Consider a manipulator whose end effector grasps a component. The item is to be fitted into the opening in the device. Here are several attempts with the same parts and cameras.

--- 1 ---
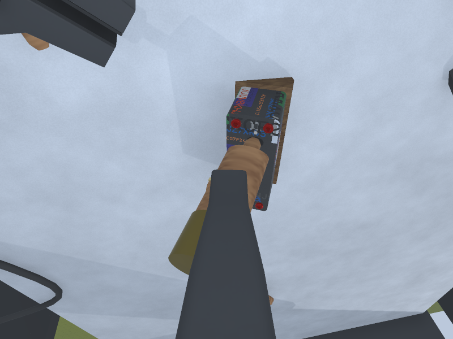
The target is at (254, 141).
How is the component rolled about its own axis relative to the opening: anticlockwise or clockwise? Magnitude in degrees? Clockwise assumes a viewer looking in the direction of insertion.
clockwise, 1°

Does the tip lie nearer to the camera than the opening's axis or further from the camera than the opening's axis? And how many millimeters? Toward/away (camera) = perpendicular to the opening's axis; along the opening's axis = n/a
nearer, 2.7 mm
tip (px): (254, 140)
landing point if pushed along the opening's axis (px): (255, 137)
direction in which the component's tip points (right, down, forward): [0.32, -0.65, 0.69]

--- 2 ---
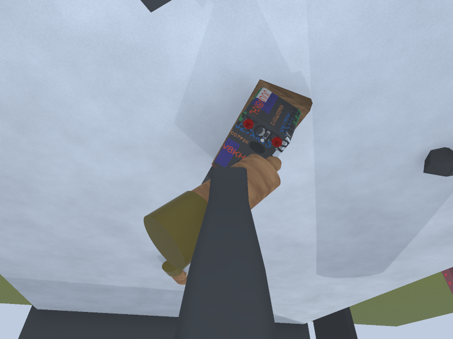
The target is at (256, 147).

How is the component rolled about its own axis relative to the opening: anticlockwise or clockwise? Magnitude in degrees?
0°

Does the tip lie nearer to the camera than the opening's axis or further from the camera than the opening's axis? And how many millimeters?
further, 1.3 mm
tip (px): (277, 160)
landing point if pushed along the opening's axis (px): (278, 159)
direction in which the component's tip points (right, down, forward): [0.64, -0.39, 0.66]

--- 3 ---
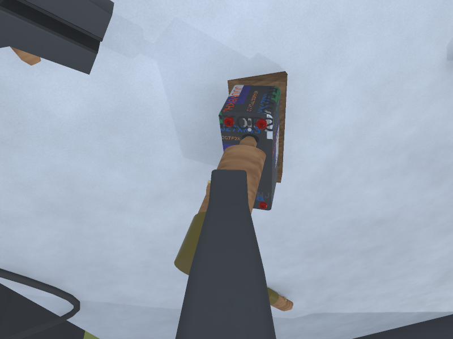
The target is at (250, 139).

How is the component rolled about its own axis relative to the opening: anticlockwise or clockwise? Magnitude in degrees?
0°

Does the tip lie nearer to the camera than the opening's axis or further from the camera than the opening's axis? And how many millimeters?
nearer, 0.1 mm
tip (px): (249, 139)
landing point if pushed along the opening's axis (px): (249, 138)
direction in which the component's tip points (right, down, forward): [0.26, -0.67, 0.70]

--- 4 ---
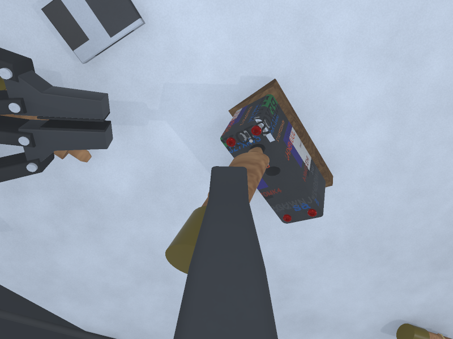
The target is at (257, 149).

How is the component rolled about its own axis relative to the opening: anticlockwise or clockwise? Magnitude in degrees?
clockwise, 10°

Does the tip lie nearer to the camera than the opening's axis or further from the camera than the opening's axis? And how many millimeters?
further, 0.1 mm
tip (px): (257, 149)
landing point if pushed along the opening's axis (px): (257, 149)
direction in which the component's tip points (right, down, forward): [0.37, -0.54, 0.76]
